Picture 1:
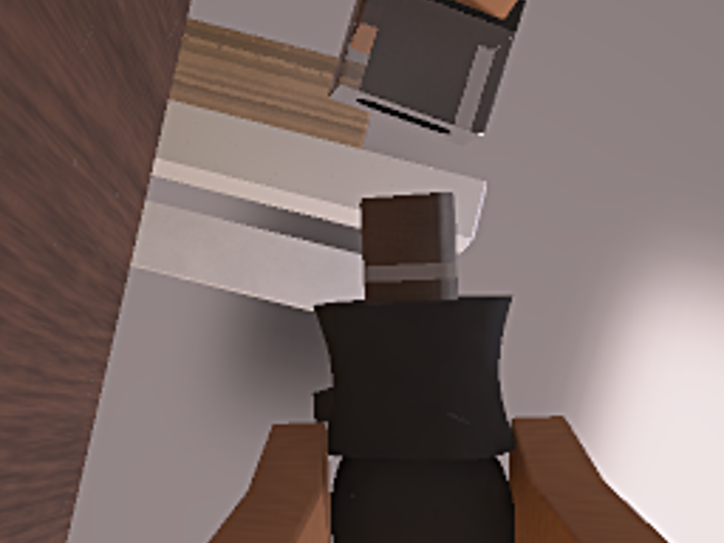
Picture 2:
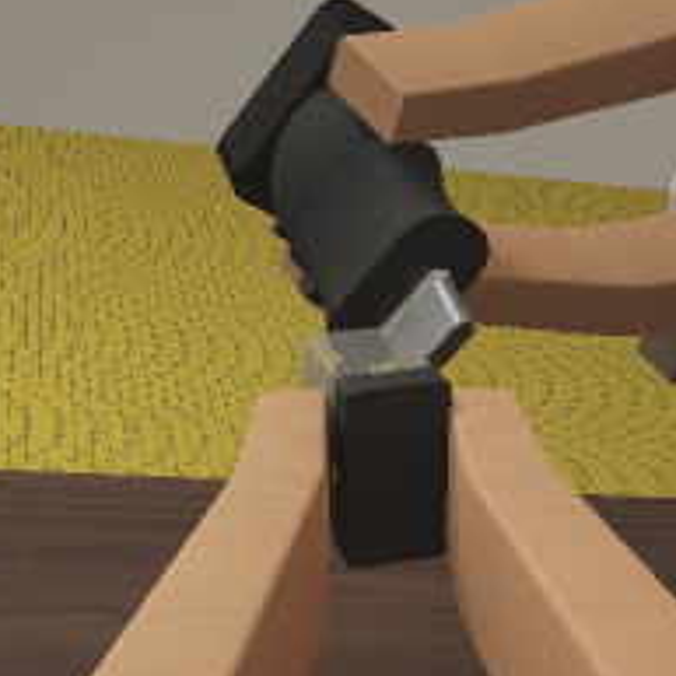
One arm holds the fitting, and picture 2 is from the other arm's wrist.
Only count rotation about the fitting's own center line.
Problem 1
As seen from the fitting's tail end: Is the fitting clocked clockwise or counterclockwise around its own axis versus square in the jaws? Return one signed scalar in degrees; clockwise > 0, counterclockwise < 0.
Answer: -24

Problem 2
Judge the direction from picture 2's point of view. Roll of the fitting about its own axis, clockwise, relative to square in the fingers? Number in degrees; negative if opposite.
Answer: 24

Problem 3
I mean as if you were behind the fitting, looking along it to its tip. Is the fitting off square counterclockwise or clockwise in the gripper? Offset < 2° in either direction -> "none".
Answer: counterclockwise

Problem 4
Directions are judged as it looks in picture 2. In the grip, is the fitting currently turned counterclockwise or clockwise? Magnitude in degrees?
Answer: clockwise, 24°
